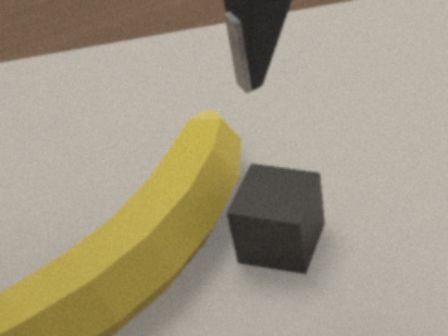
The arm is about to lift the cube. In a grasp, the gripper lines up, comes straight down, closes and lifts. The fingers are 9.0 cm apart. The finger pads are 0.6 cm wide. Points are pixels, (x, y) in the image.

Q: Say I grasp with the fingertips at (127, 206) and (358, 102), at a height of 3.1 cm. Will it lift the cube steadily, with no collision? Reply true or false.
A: false
